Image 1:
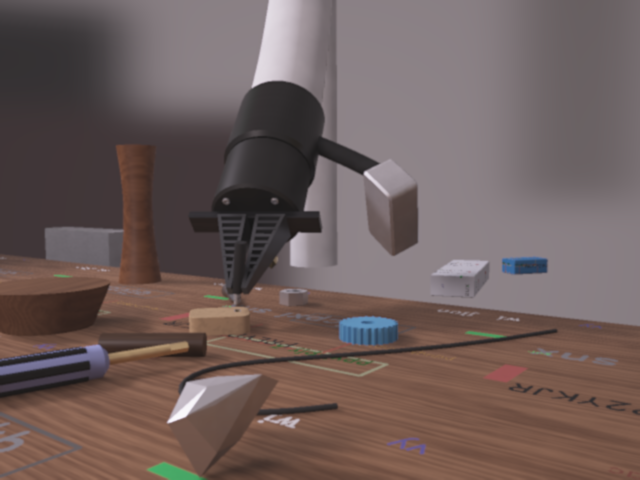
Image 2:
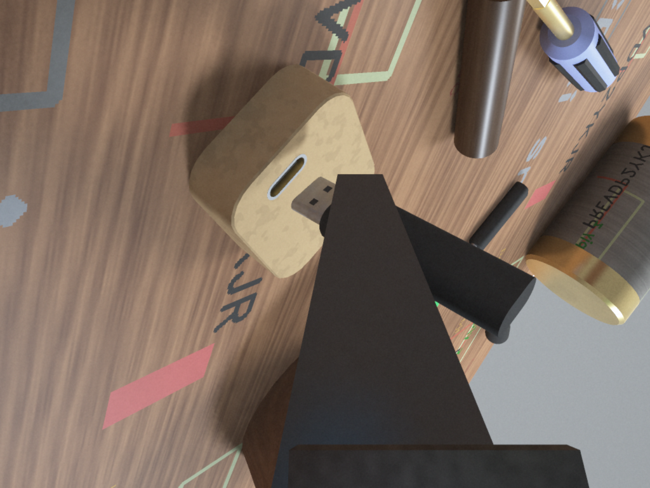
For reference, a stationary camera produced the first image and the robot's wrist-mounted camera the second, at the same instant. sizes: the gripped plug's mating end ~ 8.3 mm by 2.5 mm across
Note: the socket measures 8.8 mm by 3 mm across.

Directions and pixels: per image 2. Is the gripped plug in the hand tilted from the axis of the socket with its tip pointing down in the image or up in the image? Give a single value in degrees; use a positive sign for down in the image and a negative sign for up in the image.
7
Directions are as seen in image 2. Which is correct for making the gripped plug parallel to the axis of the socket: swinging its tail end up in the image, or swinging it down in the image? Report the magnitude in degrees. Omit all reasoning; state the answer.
down, 7°
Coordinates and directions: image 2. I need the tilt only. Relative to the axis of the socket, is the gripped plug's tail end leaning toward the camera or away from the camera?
toward
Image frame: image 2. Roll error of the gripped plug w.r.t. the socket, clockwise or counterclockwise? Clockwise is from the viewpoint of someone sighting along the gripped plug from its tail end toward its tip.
clockwise
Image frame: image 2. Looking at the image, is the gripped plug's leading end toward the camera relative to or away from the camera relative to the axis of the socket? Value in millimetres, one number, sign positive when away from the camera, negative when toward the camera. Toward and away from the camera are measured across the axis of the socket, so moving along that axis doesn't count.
-0.1
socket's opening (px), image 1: [237, 310]
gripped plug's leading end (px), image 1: [237, 303]
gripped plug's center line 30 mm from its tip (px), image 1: [240, 257]
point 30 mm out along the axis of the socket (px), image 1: [236, 263]
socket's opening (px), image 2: [287, 177]
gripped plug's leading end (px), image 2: [306, 192]
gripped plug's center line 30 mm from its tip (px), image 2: [459, 275]
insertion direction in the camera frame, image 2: [-0.72, -0.55, 0.42]
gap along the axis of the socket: 4.8 mm
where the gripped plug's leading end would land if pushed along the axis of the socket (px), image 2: [286, 177]
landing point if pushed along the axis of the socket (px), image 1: [237, 310]
